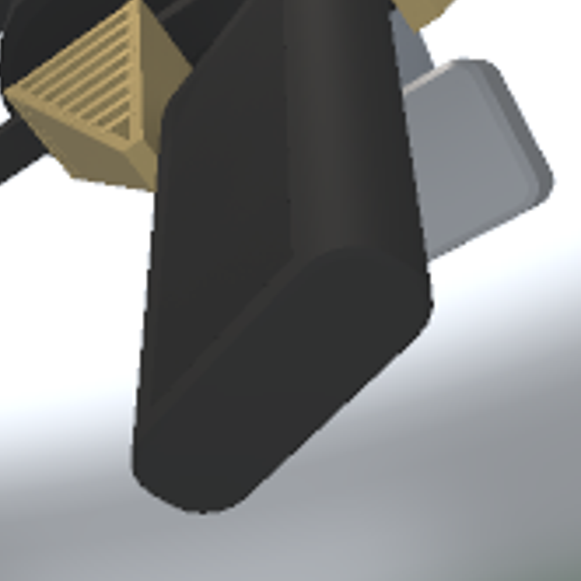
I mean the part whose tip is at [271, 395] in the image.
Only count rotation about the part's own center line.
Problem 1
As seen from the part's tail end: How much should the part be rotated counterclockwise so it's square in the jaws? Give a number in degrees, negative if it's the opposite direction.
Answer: 20
